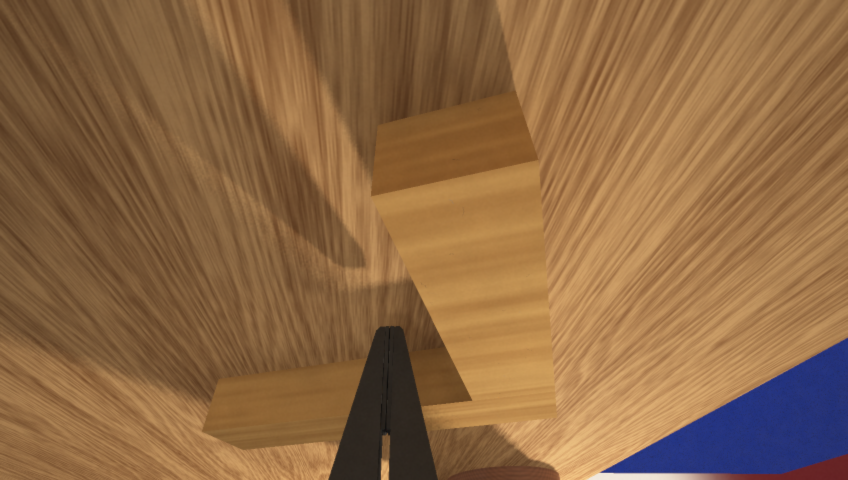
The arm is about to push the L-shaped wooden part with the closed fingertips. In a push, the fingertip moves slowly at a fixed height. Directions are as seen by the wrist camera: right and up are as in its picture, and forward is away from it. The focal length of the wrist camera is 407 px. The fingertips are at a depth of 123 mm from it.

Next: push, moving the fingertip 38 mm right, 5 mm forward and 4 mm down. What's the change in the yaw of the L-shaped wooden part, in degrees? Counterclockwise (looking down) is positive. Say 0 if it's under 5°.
-14

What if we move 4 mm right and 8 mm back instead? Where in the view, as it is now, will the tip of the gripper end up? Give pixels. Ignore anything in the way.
[403, 336]
